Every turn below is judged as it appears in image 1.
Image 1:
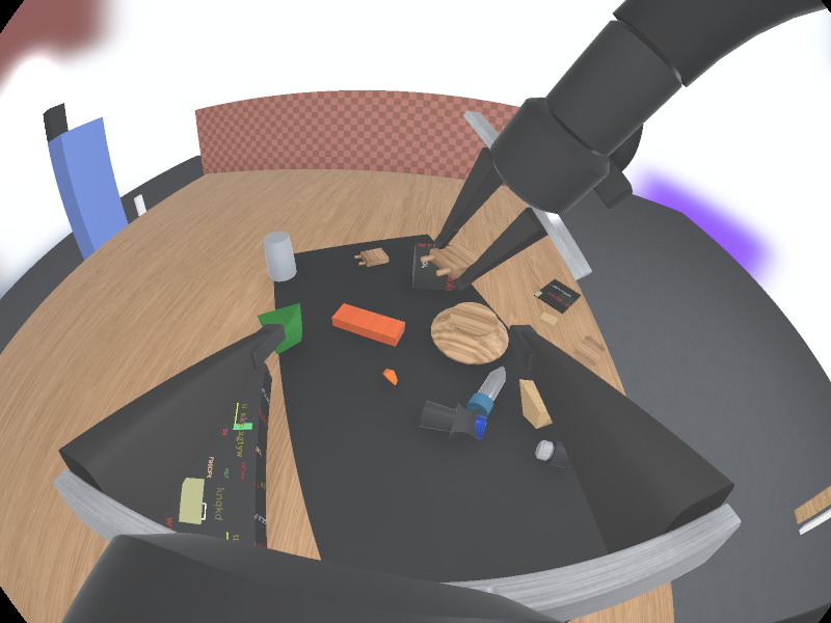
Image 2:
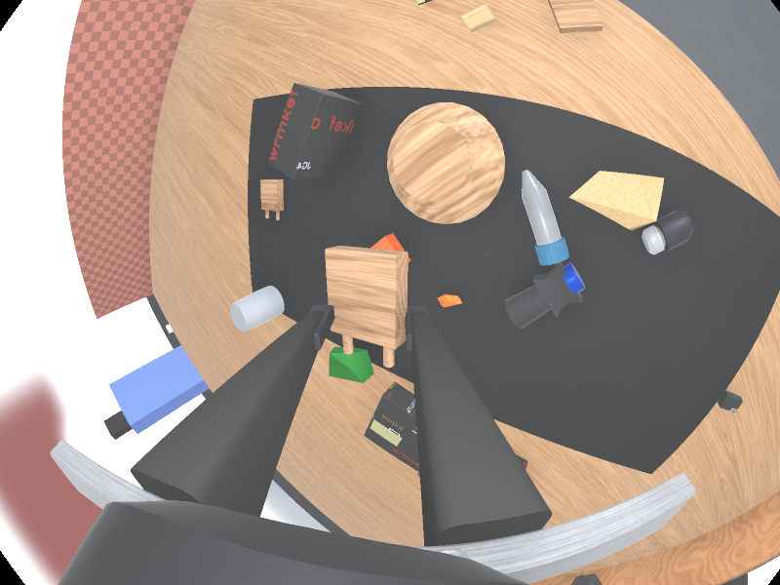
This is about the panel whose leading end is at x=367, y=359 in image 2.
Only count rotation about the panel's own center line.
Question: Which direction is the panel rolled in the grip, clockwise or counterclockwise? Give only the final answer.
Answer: Counterclockwise
